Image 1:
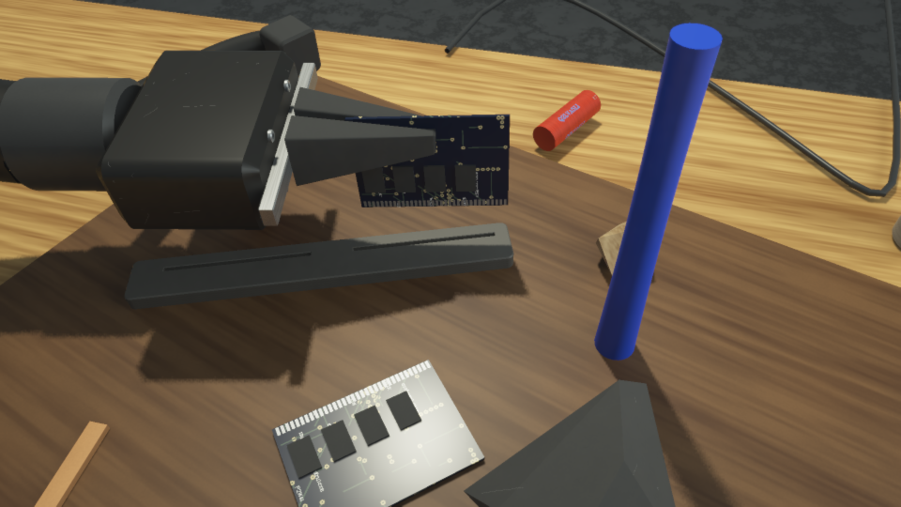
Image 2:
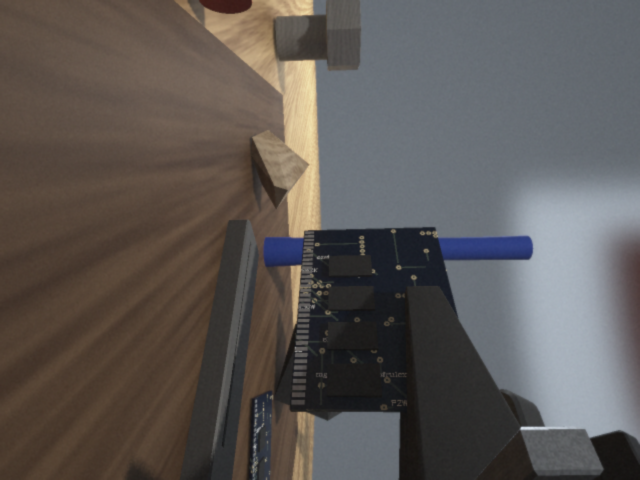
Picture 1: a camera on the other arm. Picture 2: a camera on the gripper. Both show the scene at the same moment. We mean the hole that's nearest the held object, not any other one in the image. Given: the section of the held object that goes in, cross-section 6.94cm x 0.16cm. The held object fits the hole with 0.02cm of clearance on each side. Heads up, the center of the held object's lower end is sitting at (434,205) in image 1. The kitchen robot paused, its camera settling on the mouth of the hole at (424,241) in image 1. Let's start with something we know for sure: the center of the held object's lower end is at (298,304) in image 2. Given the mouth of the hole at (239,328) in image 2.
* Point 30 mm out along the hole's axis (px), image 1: (420,196)
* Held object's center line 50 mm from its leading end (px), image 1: (427,117)
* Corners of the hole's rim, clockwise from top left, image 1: (355,247), (492,232), (492,235), (355,250)
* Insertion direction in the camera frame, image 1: [0.02, 0.68, 0.74]
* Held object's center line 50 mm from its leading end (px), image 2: (452,302)
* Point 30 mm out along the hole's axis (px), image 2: (330,327)
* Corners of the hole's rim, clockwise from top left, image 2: (250,244), (251,247), (224,442), (222,441)
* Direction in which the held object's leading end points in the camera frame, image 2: [-1.00, 0.02, 0.07]
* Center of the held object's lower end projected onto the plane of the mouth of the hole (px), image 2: (239,305)
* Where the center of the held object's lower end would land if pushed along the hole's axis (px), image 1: (436,234)

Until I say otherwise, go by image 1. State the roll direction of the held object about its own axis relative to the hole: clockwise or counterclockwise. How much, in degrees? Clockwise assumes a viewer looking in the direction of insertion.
Clockwise, 8 degrees

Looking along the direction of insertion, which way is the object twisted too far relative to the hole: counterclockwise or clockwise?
clockwise

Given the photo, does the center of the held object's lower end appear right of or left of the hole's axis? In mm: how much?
Right, 6 mm

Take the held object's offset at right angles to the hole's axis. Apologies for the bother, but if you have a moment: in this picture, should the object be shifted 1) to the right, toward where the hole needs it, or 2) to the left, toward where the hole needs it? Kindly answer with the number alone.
2

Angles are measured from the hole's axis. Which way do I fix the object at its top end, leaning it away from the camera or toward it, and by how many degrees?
Toward the camera, 2°

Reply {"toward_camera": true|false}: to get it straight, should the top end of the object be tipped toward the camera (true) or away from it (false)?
{"toward_camera": true}

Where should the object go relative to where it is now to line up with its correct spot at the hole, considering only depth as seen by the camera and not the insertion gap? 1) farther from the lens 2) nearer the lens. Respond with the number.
2

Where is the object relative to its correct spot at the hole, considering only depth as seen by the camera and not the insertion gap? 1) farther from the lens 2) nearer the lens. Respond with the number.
1
